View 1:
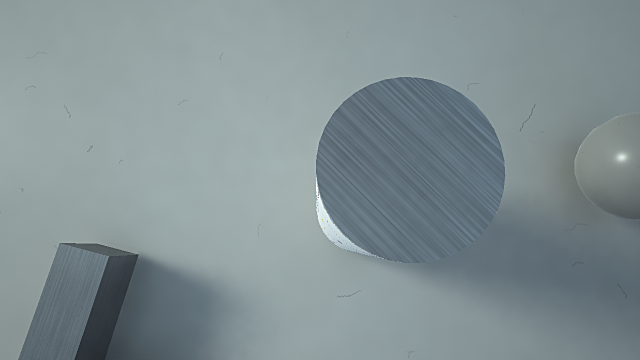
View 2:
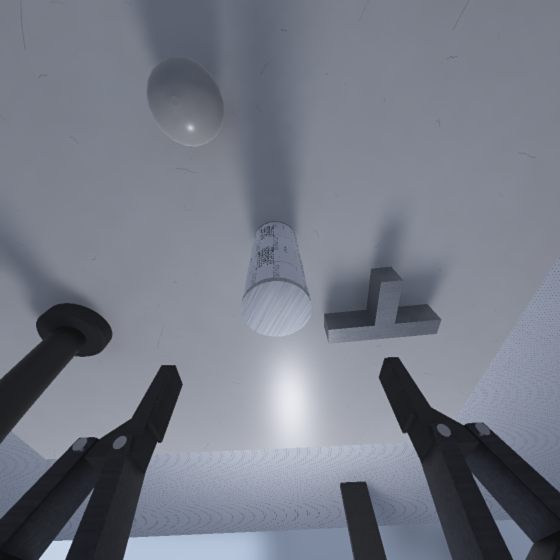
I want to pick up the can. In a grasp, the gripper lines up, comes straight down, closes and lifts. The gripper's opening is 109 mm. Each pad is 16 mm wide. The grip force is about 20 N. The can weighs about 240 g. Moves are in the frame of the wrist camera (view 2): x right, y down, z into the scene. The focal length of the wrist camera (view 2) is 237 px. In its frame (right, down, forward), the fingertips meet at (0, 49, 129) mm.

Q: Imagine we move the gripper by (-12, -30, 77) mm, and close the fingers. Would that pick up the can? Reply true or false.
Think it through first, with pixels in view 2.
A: Open fingertips: (204, 304) and (329, 300)
Their height above the table: 108 mm
Way in: clear.
The fingers overlap it by 26 mm from their tips.
Width at the pads: 53 mm
Once gripped, the pads press on it about 10° from head-on.
Weight: about 240 g
Center of mass: (275, 268), 11 mm horizontally from the middle of where it's gripped
The pads can hold that.
Answer: true

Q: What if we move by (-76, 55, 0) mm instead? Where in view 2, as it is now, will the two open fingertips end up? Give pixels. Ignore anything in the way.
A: (39, 476) and (241, 468)

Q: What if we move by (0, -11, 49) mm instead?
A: (207, 333) and (353, 328)
